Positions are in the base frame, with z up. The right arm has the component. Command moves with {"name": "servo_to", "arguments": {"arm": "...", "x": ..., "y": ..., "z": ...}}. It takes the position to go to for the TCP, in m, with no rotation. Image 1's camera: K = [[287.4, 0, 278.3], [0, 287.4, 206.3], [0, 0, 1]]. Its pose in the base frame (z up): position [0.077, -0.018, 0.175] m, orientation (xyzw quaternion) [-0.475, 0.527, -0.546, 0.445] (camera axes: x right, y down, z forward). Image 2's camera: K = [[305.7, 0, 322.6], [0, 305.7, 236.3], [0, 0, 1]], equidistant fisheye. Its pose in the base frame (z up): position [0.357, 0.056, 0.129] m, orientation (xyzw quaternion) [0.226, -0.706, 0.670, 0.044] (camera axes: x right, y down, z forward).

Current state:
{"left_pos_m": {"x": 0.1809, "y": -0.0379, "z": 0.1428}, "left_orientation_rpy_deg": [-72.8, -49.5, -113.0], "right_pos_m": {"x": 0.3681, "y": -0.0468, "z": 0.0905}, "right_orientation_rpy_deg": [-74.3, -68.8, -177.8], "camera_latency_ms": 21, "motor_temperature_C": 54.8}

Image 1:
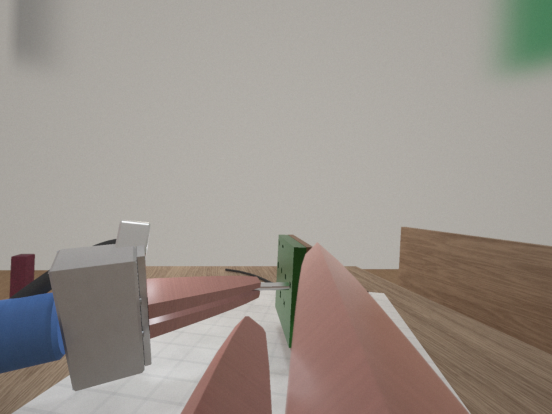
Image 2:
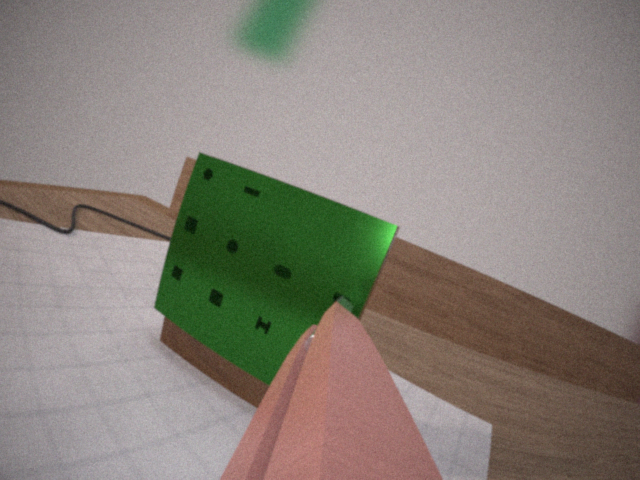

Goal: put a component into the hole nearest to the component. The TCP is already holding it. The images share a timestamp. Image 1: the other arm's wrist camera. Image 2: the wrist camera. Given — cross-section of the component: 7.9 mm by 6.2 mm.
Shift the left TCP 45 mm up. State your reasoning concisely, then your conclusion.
Now at {"x": 0.1809, "y": -0.0379, "z": 0.1428}
Move by {"x": 0.0000, "y": 0.0000, "z": 0.0450}
x: 0.1809 + 0.0000 = 0.1809
y: -0.0379 + 0.0000 = -0.0379
z: 0.1428 + 0.0450 = 0.1878
Final answer: {"name": "servo_to", "arguments": {"arm": "left", "x": 0.1809, "y": -0.0379, "z": 0.1878}}

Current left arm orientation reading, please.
[-72.8, -49.5, -113.0]
